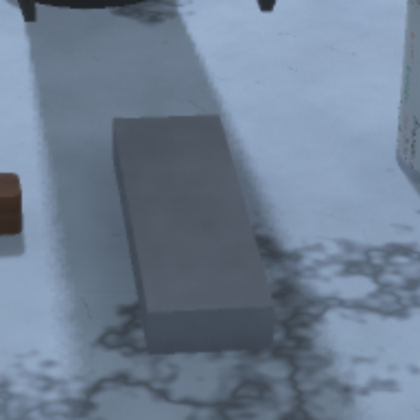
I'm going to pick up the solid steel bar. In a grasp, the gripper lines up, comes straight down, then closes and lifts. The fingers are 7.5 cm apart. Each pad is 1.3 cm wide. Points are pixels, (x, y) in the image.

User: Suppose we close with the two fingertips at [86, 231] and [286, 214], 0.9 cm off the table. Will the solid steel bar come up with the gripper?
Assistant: Yes
